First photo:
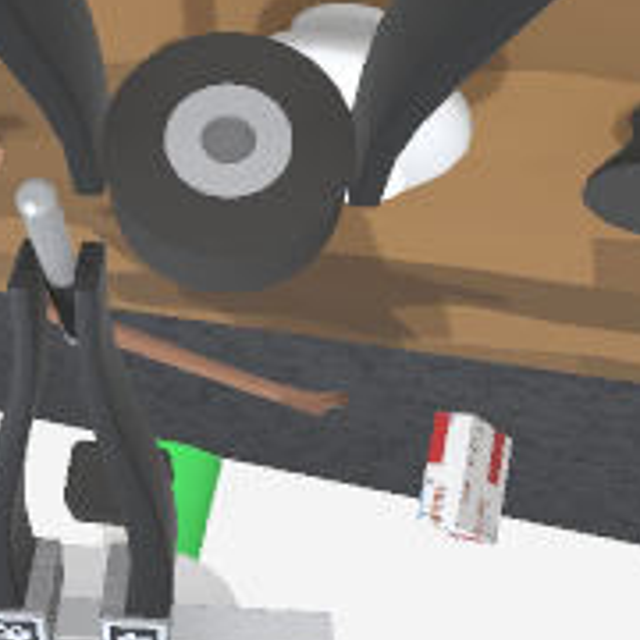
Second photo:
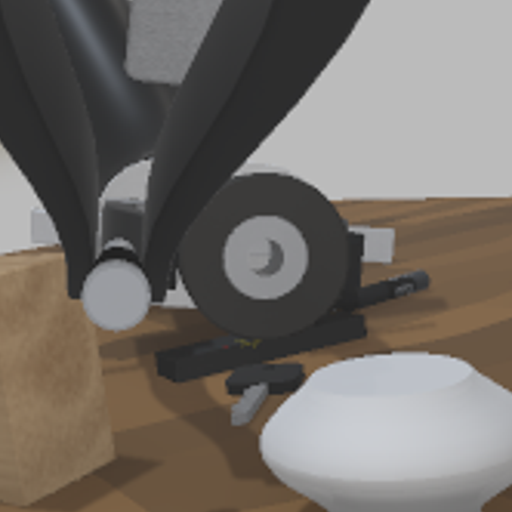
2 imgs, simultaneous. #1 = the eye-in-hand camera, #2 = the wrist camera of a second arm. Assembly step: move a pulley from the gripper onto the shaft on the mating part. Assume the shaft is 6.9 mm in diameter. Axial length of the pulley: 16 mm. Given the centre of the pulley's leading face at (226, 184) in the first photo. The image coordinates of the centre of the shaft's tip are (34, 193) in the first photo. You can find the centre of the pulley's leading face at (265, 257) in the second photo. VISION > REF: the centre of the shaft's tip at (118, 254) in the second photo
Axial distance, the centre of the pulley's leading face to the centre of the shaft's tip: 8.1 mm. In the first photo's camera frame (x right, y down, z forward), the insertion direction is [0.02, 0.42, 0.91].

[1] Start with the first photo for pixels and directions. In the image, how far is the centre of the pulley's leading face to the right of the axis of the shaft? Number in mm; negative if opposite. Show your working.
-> Leading end at (226, 184), shaft at (34, 193)
Gap along the axis ≈ 8.1 mm
Pushed straight on, it lands at (225, 205)
Its miss has a component of 186.6 px to the right
Scale that way ≈ 5.91 px/mm
Offset = 186.6 / 5.91 = 31.6 mm
Final answer: 31.6
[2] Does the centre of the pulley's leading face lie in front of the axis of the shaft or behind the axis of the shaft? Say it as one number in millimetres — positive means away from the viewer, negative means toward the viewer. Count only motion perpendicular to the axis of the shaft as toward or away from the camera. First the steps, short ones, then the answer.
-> Leading end at (226, 184), shaft at (34, 193)
Gap along the axis ≈ 8.1 mm
Pushed straight on, it lands at (225, 205)
Its miss has a component of 41.5 px toward the viewer
Scale that way ≈ 5.36 px/mm
Offset = 41.5 / 5.36 = 7.7 mm
Final answer: -7.7
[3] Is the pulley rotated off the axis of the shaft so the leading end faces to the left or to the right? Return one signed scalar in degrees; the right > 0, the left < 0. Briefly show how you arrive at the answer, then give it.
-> Leading end at (226, 184)
10 mm back along its center line: (227, 157)
If it were straight, that would be at (227, 157)
The difference has a component of 0.0 px to the right
At about 6.51 px/mm, that's 0.0 / 6.51 = 0.0 mm
Its rear end leans asin(0.0 / 10) = 0° that way
Final answer: 0
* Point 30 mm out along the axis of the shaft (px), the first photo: (3, 106)
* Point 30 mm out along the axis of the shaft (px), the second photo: (119, 246)
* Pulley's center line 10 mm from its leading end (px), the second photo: (258, 254)
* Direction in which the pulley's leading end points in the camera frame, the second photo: [-0.04, 0.10, -0.99]
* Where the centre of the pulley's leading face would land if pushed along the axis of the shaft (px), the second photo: (271, 260)
